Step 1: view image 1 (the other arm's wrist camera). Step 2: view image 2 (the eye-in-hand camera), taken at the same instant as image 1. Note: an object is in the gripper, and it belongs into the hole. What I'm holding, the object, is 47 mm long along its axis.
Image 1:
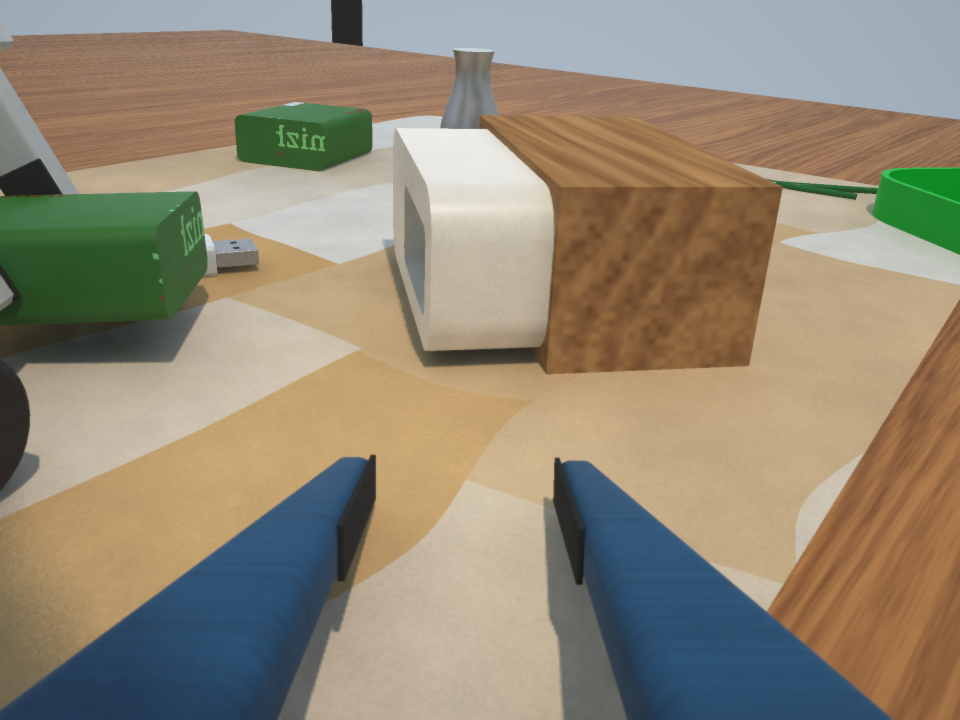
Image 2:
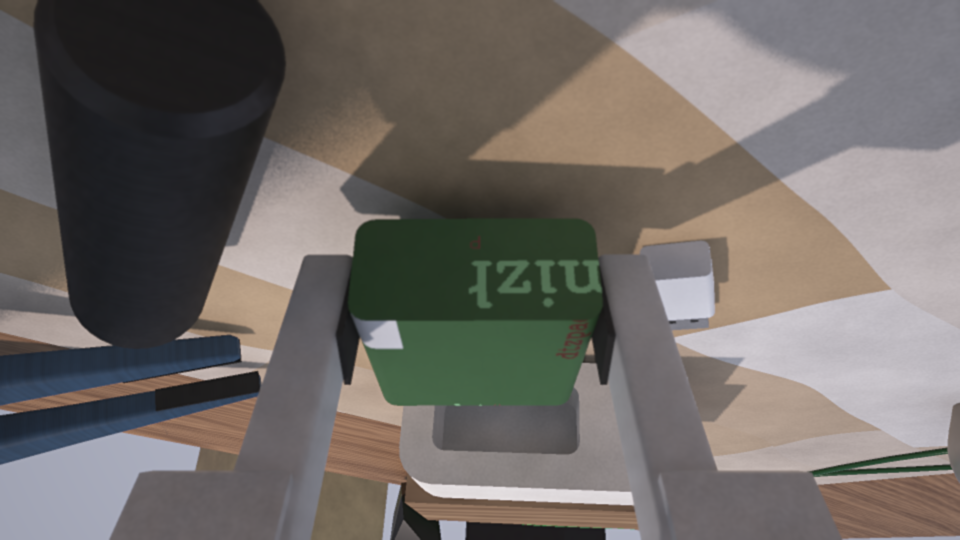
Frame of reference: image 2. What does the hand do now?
Tilt the object's back end 5.0° left and 2.3° toward the bottom of the picture, pivoting on its leading end. Roll it 3.1° clockwise, as seen from its back end. Move the object 3.9 mm right and 0.7 mm toward the top of the picture. Then slide it straight in.

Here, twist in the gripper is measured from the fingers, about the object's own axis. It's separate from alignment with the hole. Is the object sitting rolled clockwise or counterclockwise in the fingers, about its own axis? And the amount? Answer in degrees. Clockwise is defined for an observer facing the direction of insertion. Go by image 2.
0.0°
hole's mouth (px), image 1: [413, 246]
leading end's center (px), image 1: [184, 250]
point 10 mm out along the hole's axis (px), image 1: [372, 246]
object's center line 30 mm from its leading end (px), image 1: [50, 254]
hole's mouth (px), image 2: [505, 416]
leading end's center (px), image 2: [476, 363]
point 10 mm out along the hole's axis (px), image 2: [503, 408]
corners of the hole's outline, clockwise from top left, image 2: [436, 381], [579, 384], [580, 455], [431, 449]
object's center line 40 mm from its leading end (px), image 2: [475, 285]
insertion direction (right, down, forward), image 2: [0.09, 0.45, 0.89]
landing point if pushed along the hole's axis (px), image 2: [493, 419]
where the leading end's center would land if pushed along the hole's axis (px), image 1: [415, 247]
